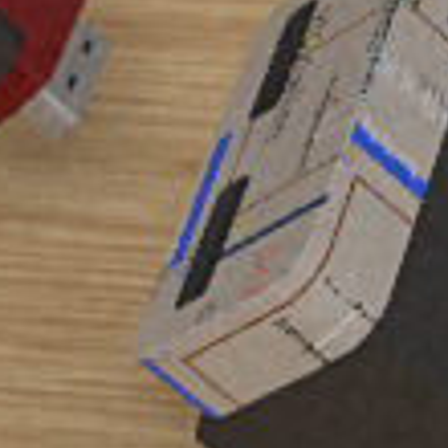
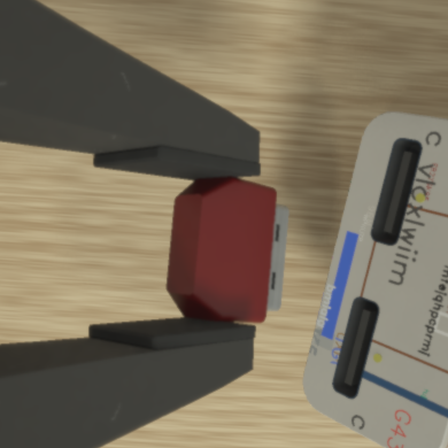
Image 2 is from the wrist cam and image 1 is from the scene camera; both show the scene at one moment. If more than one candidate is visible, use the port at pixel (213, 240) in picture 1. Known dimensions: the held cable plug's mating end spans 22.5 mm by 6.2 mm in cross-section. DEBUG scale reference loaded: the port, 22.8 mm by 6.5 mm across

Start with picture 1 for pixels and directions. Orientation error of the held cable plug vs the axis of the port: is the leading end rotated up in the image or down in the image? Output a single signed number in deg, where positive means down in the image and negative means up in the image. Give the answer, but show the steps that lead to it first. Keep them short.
Leading end at (83, 92)
10 mm back along its center line: (30, 45)
If it were straight, that would be at (29, 48)
The difference has a component of 2.3 px up in the image
At about 7.24 px/mm, that's 2.3 / 7.24 = 0.3 mm
Its rear end leans asin(0.3 / 10) = 2° that way, so its leading end points down in the image
=> 2
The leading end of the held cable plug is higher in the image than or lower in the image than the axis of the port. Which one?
Higher
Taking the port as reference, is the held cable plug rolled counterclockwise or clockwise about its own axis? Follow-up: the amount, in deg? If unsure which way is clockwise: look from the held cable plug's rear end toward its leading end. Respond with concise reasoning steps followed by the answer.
Across its leading end, its midline runs from (68, 104) to (97, 80)
Matched to the port, that would run from (70, 101) to (96, 83)
So it's rolled about 14° counterclockwise
=> Counterclockwise, 14°
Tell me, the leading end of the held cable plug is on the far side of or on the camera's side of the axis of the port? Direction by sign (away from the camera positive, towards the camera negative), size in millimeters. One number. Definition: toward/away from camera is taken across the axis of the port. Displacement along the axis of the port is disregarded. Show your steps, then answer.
Picture 1: leading end at (83, 92), port at (213, 240)
Picture 2: leading end at (274, 258), port at (355, 348)
Let g be the gap along the axis, d the offset away from picture 1's camera, and s the offset downward in picture 1
s ≈ -4.3 mm
In picture 1 it looks 27.1 mm out along the axis: 0.94 g + 0.35 d = 27.1
In picture 2 it looks -21.4 mm across the axis (down is positive): -0.96 d + 0.29 s = -21.4
Solving: g = 21.0 mm, d = 21.0 mm
=> 21.0
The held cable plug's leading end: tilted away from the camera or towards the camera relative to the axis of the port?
Towards
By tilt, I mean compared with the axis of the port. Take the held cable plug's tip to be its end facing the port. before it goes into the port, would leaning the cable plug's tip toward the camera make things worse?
yes
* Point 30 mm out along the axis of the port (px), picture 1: (49, 105)
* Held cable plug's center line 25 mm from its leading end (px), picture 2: (188, 244)
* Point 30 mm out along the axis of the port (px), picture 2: (273, 362)
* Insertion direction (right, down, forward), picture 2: [0.68, 0.02, 0.74]
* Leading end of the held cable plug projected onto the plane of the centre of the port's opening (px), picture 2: (329, 259)
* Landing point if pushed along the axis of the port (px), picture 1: (192, 183)
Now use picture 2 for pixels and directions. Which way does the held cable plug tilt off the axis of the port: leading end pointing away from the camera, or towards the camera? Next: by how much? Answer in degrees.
0°
